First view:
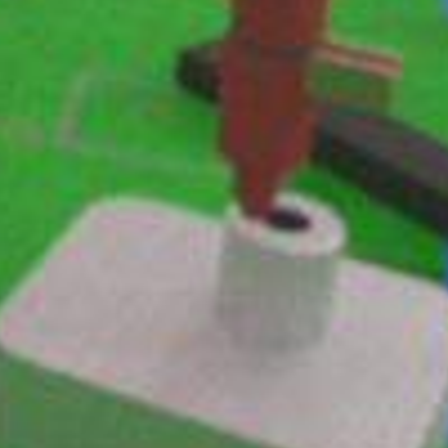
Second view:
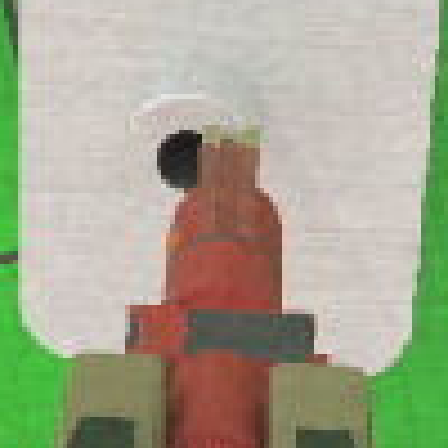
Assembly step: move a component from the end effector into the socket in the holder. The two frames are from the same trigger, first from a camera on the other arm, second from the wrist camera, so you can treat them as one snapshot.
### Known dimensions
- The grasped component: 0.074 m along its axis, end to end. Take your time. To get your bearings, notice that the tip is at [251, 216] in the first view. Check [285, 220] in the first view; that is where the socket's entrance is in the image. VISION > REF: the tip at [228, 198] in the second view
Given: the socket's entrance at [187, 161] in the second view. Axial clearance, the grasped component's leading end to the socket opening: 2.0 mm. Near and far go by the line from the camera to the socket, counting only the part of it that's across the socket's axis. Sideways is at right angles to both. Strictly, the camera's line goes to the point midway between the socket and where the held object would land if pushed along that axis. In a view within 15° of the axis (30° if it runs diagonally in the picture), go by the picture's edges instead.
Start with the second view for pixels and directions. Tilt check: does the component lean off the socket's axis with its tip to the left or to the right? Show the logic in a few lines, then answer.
Tip at [228, 198]
50 mm back along its center line: [218, 369]
If it were straight, that would be at [191, 366]
The difference has a component of 27.7 px to the right
At about 10.31 px/mm, that's 27.7 / 10.31 = 2.7 mm
Its back end leans asin(2.7 / 50) = 3° that way, so its tip points to the left
Final answer: left
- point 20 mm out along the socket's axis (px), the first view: [304, 96]
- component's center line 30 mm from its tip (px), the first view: [275, 30]
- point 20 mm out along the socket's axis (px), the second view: [171, 218]
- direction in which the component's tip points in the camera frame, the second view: [0.00, -0.46, 0.89]
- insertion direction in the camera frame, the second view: [0.06, -0.45, 0.89]
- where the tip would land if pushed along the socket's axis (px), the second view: [229, 192]
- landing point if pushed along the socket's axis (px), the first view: [250, 228]
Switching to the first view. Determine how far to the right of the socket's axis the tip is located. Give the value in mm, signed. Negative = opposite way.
-4.6
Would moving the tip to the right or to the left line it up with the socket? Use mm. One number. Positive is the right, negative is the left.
4.6
